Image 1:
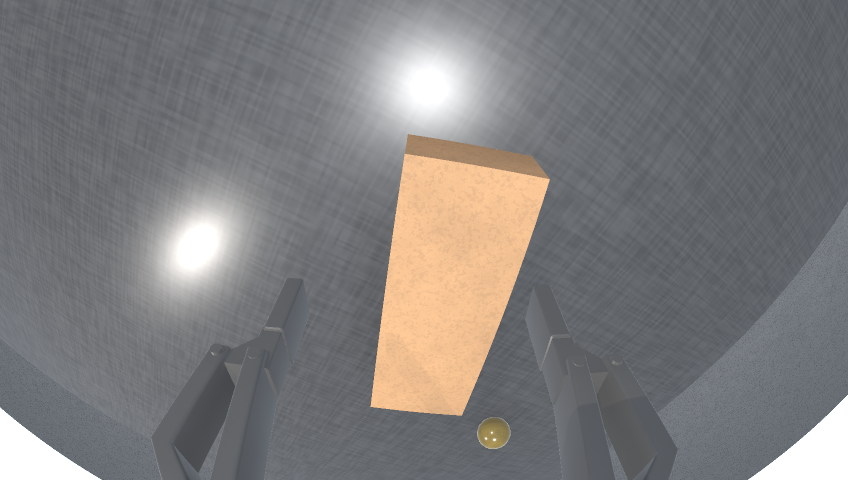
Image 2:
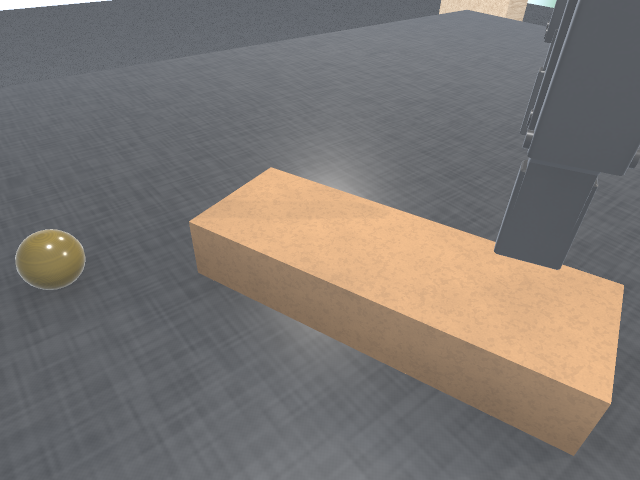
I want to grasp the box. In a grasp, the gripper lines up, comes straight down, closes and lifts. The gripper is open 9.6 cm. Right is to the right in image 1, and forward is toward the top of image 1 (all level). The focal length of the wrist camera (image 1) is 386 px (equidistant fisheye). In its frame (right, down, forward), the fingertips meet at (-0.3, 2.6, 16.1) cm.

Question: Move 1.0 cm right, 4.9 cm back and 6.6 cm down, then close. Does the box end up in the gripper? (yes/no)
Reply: yes

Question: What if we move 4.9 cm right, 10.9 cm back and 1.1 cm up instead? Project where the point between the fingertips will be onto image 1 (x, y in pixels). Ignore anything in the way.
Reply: (501, 447)

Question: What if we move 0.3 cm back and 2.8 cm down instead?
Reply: (418, 270)

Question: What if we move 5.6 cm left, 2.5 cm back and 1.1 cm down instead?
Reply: (307, 323)

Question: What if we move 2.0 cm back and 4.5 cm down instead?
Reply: (418, 276)

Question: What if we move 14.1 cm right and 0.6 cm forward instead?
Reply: (700, 281)

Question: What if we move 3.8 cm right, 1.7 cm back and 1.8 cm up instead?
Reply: (507, 358)

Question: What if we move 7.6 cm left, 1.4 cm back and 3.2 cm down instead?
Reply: (278, 280)

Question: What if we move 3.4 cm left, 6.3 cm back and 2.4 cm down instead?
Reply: (360, 356)
